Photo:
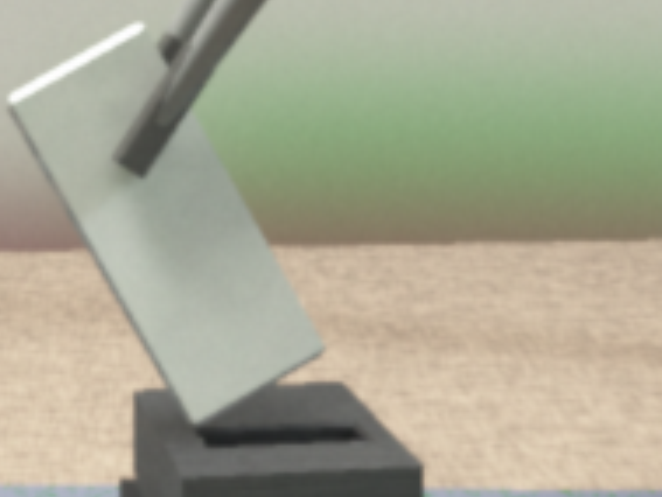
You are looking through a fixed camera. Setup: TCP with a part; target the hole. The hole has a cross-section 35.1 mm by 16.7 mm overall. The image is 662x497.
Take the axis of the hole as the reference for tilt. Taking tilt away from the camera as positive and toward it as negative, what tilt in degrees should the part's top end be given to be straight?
-7°
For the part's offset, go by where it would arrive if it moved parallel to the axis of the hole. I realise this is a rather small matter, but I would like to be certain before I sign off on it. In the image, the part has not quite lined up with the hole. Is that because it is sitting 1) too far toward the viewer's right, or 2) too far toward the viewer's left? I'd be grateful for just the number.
2
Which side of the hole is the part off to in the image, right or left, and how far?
Left, 5 mm
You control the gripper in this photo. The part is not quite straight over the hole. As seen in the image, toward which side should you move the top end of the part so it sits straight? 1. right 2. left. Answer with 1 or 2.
1
